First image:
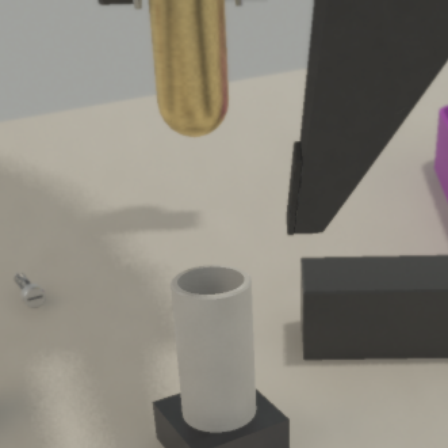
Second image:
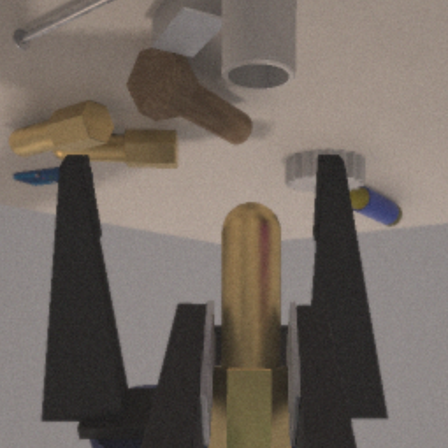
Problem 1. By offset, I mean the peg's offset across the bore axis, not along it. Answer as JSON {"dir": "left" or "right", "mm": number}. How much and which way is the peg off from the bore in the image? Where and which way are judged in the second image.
{"dir": "left", "mm": 1.3}
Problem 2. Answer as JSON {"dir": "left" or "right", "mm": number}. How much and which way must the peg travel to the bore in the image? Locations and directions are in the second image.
{"dir": "right", "mm": 1.3}
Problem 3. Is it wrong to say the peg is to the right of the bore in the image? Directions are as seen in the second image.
Yes
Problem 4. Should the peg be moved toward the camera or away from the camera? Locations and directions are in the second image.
away from the camera
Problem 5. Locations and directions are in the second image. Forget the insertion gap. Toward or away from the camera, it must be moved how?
Away from the camera
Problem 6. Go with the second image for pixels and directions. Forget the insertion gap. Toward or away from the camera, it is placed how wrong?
Too much toward the camera
